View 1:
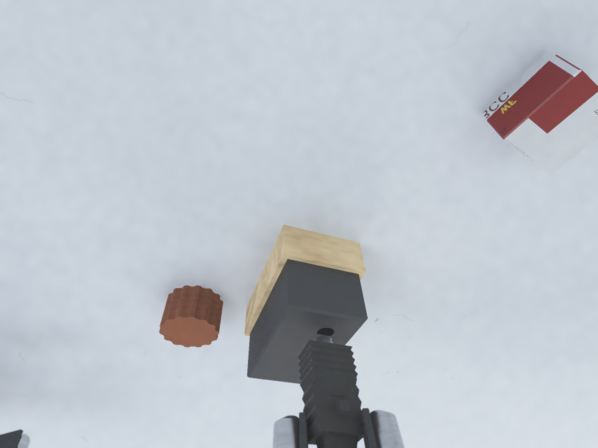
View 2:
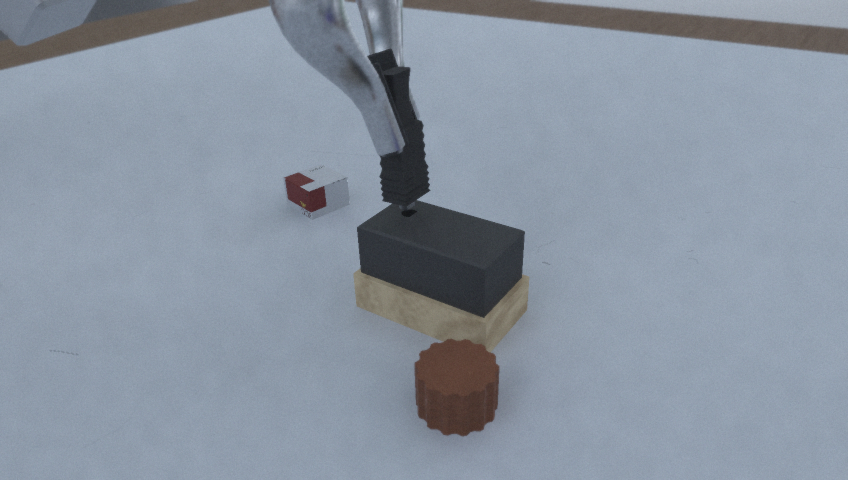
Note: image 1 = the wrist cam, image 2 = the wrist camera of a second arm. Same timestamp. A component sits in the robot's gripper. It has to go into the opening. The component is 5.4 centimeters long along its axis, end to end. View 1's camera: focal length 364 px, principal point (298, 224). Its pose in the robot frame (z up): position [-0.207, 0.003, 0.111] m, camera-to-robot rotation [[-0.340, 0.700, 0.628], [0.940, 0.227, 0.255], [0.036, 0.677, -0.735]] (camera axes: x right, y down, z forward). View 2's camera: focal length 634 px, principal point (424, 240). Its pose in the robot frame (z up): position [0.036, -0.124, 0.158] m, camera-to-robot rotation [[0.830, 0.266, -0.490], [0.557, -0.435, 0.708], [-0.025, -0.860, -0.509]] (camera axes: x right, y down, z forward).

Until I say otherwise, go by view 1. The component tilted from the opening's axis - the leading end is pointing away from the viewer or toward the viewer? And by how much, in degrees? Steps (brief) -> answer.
If it were straight, the component would be seen about 61° from end-on
It's seen about 58° from end-on
Its tail end leans 61 - 58 = 3° toward the viewer, so its leading end points away from the viewer
=> 3° away
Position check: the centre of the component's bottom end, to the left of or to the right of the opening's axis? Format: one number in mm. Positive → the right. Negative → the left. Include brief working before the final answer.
Leading end at (323, 340), opening at (325, 332)
Gap along the axis ≈ 3.3 mm
Pushed straight in, it lands at (322, 332)
Its miss has a component of 3.0 px to the left
Scale that way ≈ 2.67 px/mm
Offset = 3.0 / 2.67 = 1.1 mm
=> -1.1
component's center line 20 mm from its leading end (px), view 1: (330, 394)
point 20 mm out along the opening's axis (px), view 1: (330, 385)
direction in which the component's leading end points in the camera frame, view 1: [-0.07, -0.63, 0.77]
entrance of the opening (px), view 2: (409, 213)
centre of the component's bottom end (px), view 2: (407, 207)
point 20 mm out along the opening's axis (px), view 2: (407, 167)
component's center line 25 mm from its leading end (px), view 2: (401, 147)
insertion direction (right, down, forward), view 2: [0.03, 0.86, 0.51]
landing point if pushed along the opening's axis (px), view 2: (407, 214)
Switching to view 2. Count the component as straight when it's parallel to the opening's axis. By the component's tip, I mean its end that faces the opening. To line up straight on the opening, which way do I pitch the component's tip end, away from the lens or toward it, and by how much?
Away from the lens, 3°
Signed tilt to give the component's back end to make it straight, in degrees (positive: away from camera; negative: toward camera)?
-3°
